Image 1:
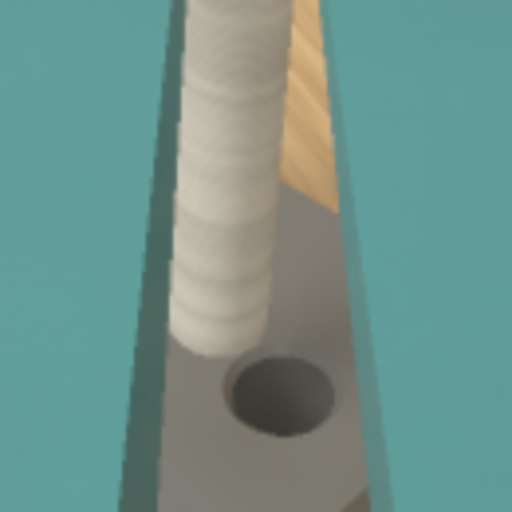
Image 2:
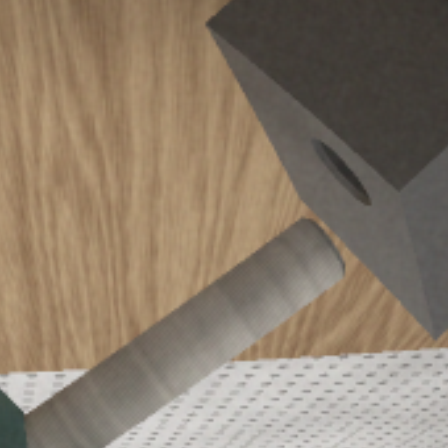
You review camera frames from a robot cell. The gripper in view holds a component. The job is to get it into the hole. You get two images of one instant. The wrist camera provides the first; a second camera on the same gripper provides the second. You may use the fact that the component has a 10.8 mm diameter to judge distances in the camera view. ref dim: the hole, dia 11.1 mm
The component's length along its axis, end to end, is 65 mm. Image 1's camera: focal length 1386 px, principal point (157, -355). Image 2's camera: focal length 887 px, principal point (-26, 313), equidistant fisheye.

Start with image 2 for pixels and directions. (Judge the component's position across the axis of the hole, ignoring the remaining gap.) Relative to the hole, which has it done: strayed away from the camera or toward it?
away
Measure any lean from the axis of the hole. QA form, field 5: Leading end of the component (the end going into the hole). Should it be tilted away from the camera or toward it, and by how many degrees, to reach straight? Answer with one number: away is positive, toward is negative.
-3°
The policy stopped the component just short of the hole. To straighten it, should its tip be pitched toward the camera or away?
Its tip should be pitched toward the camera.
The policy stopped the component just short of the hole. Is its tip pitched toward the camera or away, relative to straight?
Its tip is pitched away from the camera.
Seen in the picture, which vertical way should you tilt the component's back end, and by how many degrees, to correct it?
Down, 5°
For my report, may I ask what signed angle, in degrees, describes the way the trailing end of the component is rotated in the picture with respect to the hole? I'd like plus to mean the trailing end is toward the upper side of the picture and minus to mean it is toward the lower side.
+5°
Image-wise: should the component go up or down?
Up
